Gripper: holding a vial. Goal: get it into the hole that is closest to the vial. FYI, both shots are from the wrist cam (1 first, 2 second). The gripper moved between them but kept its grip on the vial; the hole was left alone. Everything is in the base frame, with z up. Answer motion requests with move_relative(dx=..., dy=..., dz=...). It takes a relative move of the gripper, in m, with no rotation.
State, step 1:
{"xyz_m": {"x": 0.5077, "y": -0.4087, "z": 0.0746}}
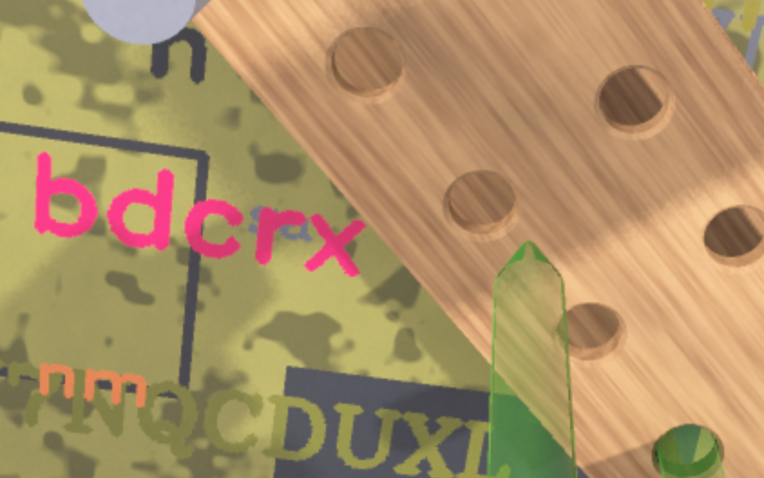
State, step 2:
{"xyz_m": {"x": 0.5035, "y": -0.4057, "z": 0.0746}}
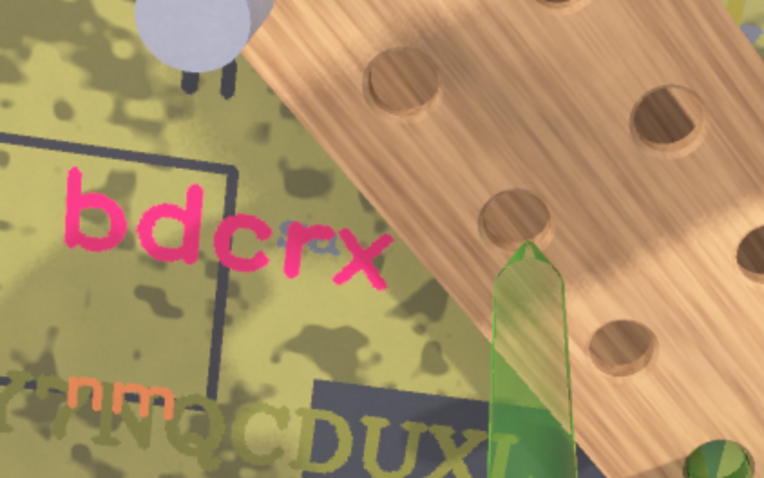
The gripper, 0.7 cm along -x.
move_relative(dx=-0.0070, dy=0.0000, dz=0.0000)

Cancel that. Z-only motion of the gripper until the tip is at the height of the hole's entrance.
move_relative(dx=0.0000, dy=0.0000, dz=-0.0061)
